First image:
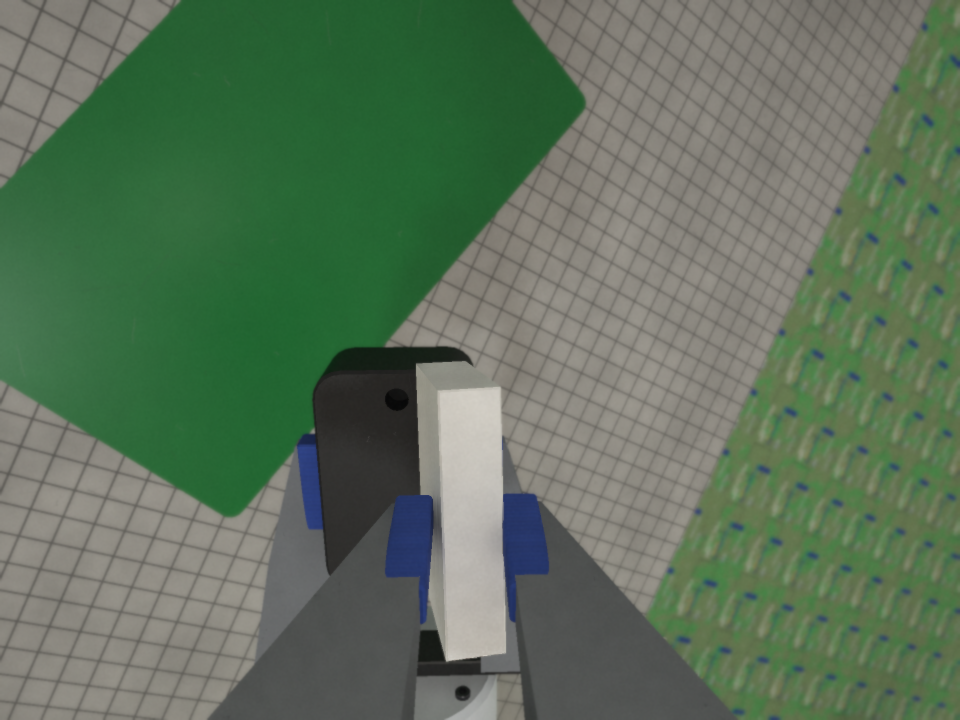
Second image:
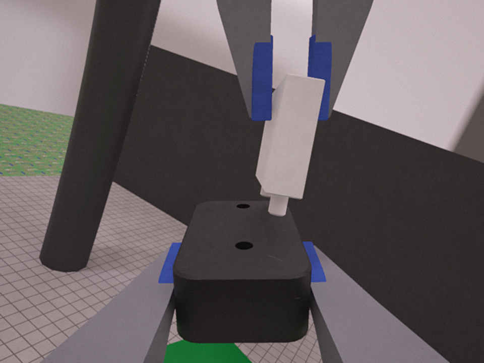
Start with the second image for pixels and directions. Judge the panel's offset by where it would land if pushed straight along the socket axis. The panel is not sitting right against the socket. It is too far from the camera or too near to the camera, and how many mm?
Too far from the camera, by 5 mm.
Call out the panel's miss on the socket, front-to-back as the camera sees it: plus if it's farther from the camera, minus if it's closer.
+5 mm
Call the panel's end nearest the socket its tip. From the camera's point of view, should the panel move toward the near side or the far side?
Toward the near side.
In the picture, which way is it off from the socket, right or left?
right
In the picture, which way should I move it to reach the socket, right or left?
left
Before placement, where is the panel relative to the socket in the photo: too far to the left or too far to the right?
It's too far to the right.
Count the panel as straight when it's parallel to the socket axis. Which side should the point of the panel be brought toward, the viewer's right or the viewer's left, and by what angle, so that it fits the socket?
The viewer's right, 10°
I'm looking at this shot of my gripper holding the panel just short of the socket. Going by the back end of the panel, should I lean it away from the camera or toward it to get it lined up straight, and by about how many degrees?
Toward the camera, 10°
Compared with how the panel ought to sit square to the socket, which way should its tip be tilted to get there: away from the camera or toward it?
Away from the camera
